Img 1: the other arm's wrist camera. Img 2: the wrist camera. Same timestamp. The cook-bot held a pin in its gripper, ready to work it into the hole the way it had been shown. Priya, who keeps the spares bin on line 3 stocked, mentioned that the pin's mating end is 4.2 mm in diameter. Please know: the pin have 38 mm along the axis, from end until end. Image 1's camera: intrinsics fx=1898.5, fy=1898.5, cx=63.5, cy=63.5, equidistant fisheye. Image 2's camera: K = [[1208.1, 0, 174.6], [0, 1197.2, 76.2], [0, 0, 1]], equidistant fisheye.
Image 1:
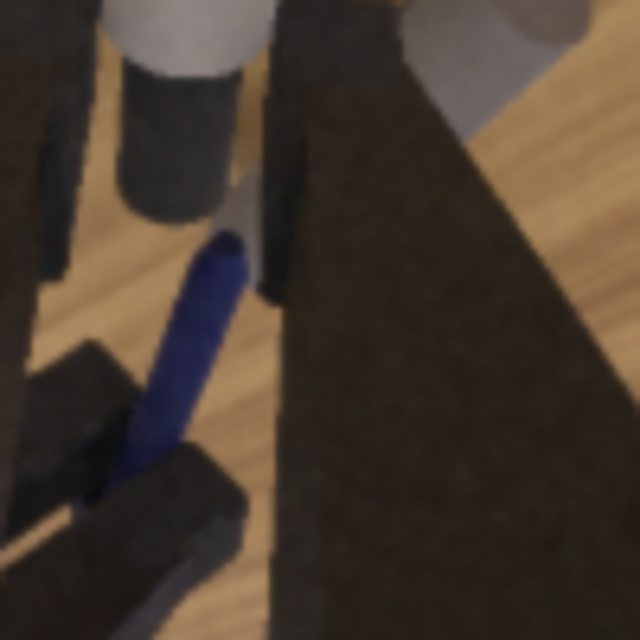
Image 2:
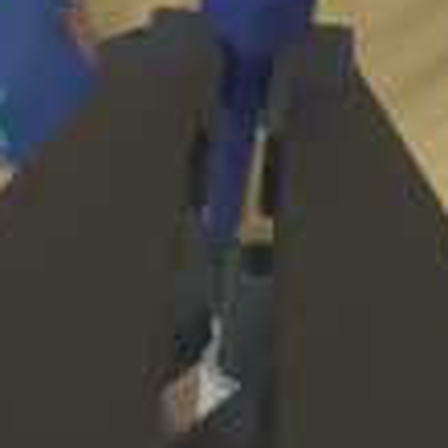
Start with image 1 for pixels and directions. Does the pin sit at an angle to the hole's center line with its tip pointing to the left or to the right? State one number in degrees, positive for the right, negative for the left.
9.2
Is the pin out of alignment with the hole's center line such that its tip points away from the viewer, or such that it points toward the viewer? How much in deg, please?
away, 6.5°
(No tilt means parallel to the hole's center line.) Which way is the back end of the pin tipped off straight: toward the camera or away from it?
The back end is tipped toward the camera.
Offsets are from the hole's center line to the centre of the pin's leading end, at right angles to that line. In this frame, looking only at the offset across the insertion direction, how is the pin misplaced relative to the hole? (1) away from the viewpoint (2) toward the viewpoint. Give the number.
2
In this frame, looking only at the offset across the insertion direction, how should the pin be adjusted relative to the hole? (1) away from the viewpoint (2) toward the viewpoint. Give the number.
1
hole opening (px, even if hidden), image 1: [171, 184]
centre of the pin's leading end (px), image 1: [229, 243]
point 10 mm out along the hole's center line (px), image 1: [163, 271]
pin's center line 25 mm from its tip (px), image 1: [147, 456]
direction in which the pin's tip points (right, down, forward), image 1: [0.19, -0.72, -0.67]
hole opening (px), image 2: [262, 259]
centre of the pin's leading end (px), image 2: [220, 233]
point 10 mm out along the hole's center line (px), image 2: [272, 189]
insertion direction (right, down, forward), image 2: [-0.06, 0.83, 0.56]
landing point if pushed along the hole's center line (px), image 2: [218, 248]
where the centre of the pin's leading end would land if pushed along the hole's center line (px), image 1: [231, 223]
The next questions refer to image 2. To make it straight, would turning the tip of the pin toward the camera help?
Yes
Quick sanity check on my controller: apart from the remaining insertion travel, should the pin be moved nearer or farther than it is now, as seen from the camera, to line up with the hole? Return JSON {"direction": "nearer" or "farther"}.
{"direction": "nearer"}
